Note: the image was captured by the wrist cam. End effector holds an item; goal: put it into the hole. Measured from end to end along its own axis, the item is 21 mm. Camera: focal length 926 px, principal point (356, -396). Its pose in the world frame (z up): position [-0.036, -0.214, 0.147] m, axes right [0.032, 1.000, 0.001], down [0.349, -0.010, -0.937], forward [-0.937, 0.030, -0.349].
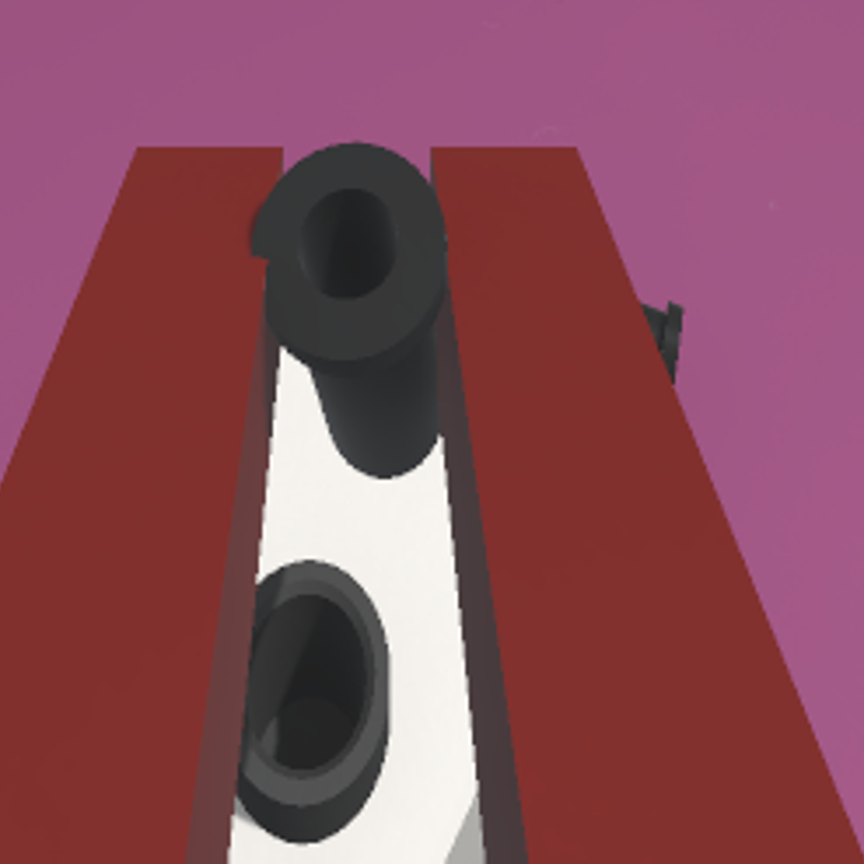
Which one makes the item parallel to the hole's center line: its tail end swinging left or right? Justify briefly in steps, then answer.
Tip at (385, 398)
20 mm back along its center line: (350, 252)
If it were straight, that would be at (388, 192)
The difference has a component of 40.2 px left
At about 16.61 px/mm, that's 40.2 / 16.61 = 2.4 mm
Its tail end leans asin(2.4 / 20) = 7° that way, so its tip points right
Answer: right

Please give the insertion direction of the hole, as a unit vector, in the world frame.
[0.00, 0.00, -1.00]

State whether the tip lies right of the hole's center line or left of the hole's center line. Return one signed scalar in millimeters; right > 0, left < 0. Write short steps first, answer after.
Tip at (385, 398), hole at (305, 672)
Gap along the axis ≈ 41.5 mm
Pushed straight in, it lands at (379, 710)
Its miss has a component of 73.8 px right
Scale that way ≈ 11.62 px/mm
Offset = 73.8 / 11.62 = 6.4 mm
Answer: 6.4

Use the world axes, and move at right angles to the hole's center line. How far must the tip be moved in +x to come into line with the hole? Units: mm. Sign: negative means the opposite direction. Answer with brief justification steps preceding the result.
Move right ≈ -6.3 mm, along [0.00, 1.00, 0.00]
Move away from the camera ≈ 2.4 mm, along [-1.00, 0.00, 0.00]
x: -6.3 × 0.0 + 2.4 × -1.0 = -2.4 mm
Answer: -2.4

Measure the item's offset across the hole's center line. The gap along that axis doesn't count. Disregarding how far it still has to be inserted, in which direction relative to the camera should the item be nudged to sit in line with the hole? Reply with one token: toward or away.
away

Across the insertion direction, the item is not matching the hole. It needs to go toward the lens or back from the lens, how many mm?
Back from the lens, 2.4 mm.

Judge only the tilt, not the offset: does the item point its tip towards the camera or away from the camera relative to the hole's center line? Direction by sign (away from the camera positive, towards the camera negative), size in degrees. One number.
10

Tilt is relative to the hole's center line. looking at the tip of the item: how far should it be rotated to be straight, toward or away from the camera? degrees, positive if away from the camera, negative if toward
-10°

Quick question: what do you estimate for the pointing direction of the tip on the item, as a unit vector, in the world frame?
[-0.17, 0.12, -0.98]
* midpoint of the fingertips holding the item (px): (356, 238)
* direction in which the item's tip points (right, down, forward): [0.12, 0.86, 0.50]
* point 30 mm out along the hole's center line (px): (298, 461)
